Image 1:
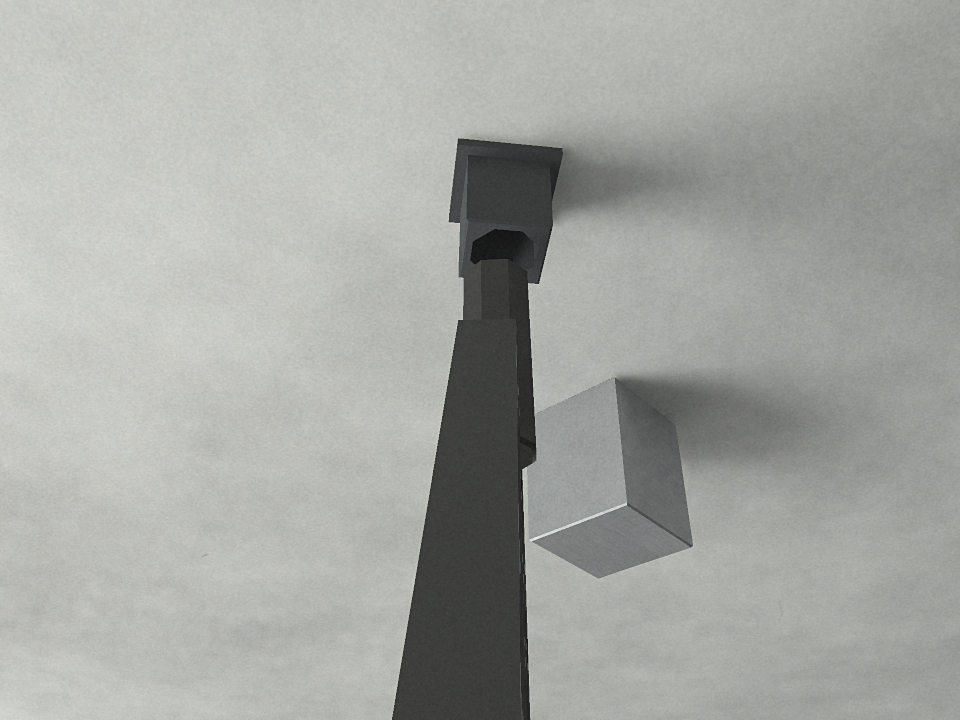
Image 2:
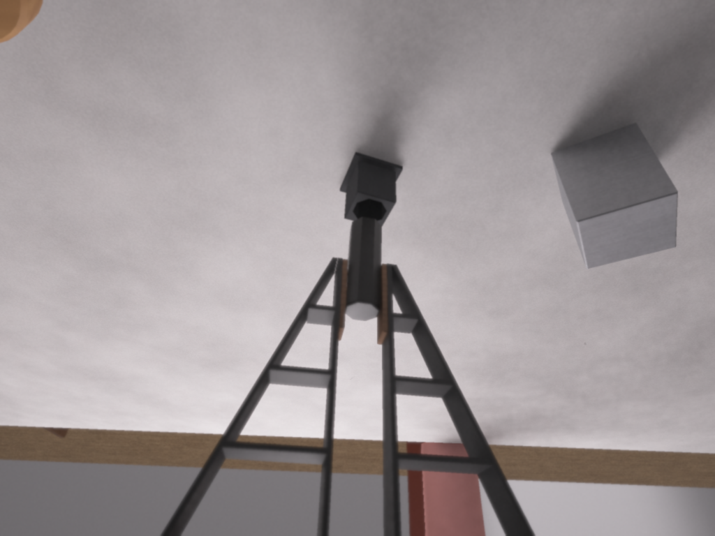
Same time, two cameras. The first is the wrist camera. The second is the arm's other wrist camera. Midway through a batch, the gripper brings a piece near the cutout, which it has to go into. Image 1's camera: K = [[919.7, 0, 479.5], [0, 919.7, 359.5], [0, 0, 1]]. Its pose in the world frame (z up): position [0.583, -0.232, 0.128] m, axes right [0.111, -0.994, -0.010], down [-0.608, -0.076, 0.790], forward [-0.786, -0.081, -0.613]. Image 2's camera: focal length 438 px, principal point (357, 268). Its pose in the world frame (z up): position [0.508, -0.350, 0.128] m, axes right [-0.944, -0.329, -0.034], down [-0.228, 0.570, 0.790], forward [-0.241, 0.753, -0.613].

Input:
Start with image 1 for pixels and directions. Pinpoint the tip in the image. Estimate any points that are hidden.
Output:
(495, 279)
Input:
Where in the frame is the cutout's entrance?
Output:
(504, 253)
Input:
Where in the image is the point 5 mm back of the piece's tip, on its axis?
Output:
(496, 301)
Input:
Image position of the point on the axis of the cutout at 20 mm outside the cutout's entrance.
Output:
(504, 345)
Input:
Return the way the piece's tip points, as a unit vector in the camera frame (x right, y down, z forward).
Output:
[0.00, -0.78, 0.63]
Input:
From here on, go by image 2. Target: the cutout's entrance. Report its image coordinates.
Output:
(369, 211)
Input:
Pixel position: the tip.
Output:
(366, 227)
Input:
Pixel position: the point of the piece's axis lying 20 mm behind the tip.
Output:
(363, 273)
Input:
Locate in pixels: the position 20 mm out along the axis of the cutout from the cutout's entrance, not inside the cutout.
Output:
(368, 255)
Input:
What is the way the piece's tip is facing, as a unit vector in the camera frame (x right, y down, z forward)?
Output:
[0.05, -0.78, 0.63]
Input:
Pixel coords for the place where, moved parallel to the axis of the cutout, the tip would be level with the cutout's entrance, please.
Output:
(366, 213)
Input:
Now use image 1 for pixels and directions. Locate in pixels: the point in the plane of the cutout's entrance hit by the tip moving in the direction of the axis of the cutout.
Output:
(495, 250)
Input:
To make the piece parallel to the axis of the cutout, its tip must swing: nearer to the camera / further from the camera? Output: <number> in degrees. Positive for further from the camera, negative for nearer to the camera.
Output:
-1.0
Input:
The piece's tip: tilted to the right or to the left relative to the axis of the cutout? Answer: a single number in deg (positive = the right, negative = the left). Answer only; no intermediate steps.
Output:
-0.9
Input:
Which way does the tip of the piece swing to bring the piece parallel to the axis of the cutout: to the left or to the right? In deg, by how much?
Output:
right, 0.9°
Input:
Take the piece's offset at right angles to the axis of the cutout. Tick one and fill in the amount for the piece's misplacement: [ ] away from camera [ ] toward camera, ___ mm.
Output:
Toward camera, 0.9 mm
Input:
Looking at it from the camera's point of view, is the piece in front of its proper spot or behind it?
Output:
front
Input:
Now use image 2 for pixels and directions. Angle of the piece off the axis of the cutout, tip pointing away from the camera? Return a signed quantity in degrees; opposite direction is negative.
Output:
1.0
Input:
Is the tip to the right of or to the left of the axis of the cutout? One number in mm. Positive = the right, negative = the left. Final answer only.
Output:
-1.1
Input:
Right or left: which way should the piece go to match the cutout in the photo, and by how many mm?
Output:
Right, 1.1 mm
